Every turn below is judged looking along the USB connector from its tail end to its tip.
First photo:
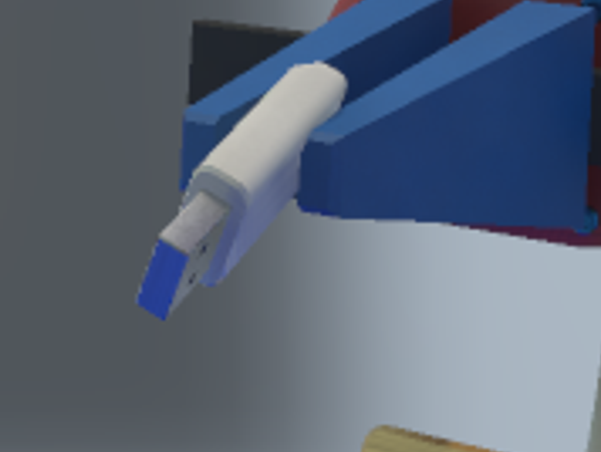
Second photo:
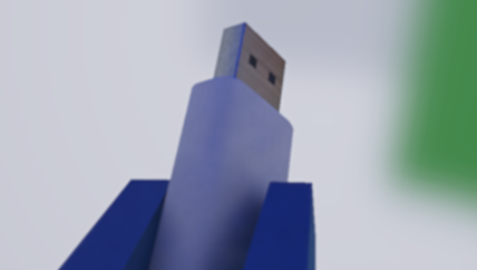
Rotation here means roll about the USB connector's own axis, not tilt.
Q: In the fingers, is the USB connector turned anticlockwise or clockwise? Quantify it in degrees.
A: 26° anticlockwise
